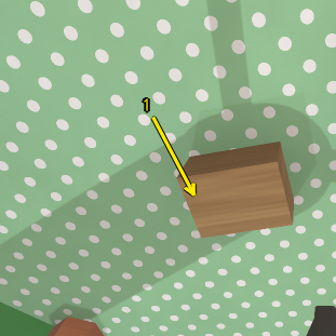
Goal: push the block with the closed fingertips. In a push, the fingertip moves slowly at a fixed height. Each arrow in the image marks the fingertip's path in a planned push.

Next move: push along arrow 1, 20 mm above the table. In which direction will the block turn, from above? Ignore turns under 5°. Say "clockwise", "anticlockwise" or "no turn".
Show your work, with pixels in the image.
The push goes from [153, 118] to [193, 194].
In the image, it goes mostly down.
The center of mass is at [240, 190]. Projected to the push's height, it's at [238, 195].
The push's line passes left of the center of mass.
Pushing down, left of the center of mass, turns it counterclockwise.
Answer: anticlockwise
